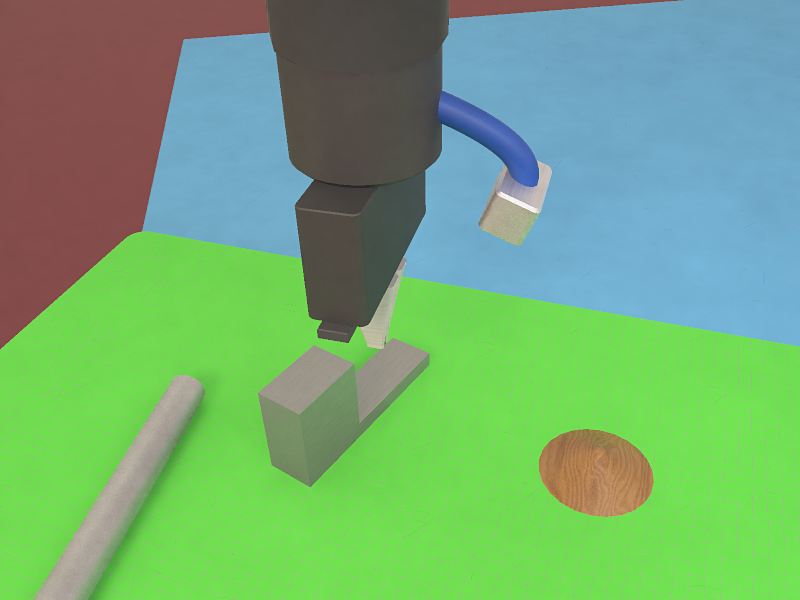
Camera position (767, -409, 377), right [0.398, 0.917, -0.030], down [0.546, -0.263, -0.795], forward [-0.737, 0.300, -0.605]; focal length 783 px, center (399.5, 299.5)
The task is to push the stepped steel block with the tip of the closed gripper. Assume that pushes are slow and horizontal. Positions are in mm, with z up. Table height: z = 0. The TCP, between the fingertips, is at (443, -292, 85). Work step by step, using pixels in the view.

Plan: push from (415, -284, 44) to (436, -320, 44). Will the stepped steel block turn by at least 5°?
Center of mass: (328, 407)
Path: (376, 363) to (333, 402)
Looking along the push, its line passes 13 mm left of the center of mass.
Pushing on the left turns it clockwise.
Answer: Yes
